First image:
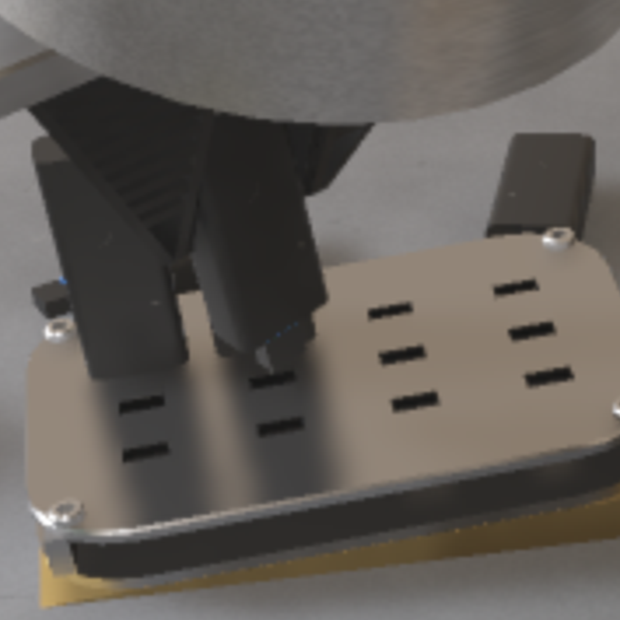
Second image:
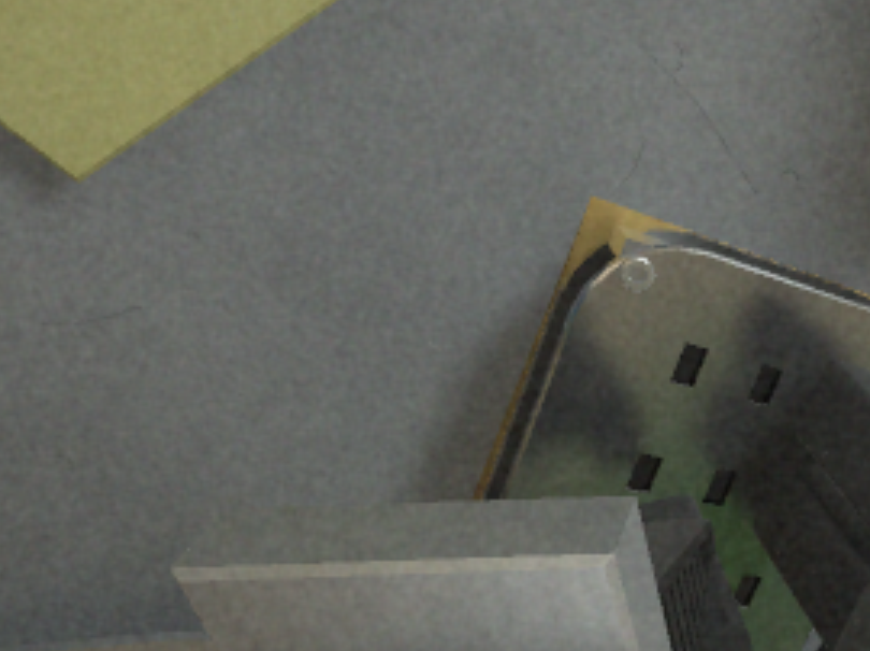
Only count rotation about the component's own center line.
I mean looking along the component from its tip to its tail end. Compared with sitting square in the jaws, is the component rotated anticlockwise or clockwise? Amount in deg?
0°
